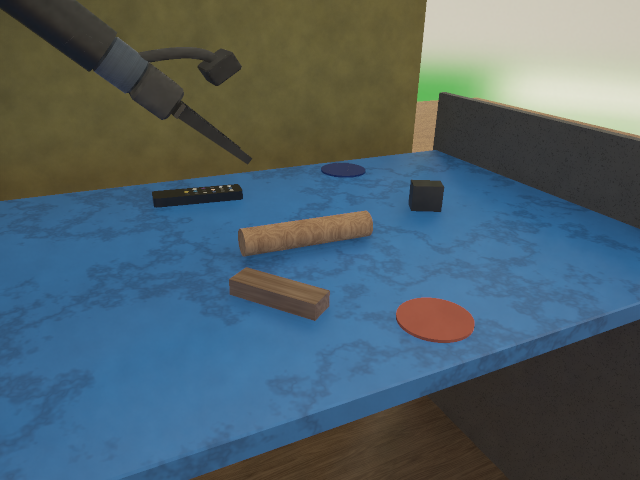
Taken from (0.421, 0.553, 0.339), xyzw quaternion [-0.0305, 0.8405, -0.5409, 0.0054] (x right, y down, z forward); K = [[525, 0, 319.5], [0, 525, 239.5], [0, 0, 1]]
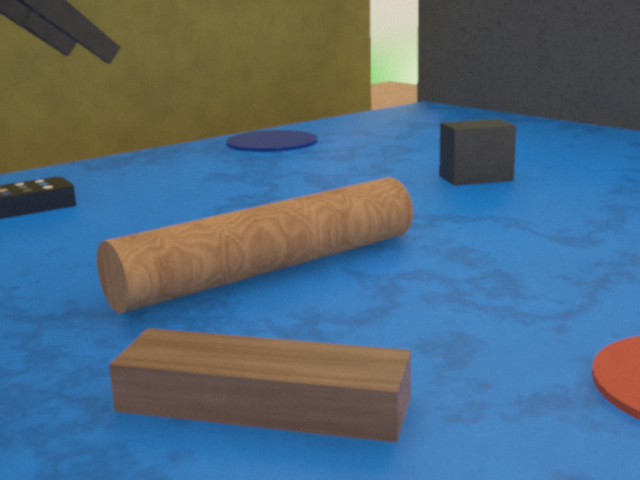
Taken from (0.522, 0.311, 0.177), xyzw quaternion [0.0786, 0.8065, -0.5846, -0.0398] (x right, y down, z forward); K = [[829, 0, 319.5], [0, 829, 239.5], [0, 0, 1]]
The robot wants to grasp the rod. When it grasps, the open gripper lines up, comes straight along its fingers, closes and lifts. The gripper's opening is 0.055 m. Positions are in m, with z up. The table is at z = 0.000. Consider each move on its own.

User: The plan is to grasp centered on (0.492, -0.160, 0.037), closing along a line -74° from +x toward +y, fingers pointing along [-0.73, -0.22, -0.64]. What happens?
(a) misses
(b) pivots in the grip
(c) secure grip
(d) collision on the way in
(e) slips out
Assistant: e

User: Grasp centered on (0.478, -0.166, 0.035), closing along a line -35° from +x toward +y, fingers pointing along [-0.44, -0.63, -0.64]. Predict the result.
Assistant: It slips out of the fingers as they lift.

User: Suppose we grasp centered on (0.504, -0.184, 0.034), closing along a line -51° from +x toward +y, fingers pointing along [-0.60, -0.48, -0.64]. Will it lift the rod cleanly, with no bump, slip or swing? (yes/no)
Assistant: no

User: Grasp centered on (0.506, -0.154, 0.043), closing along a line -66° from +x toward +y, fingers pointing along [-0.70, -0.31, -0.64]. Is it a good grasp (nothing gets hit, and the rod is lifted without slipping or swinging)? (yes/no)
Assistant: no

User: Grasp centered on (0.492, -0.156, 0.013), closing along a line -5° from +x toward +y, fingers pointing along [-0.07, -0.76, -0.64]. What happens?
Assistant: A finger hits the rod on the way in.

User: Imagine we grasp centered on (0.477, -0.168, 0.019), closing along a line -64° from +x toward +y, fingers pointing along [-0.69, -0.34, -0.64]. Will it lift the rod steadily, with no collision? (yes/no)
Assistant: yes

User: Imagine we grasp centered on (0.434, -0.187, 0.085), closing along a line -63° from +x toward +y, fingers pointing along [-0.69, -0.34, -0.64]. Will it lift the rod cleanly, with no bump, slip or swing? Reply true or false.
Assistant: false

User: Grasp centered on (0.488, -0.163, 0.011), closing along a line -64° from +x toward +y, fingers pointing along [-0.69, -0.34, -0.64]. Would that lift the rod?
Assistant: Yes

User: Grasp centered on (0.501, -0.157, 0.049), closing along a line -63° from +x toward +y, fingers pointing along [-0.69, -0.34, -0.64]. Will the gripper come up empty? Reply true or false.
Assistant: true
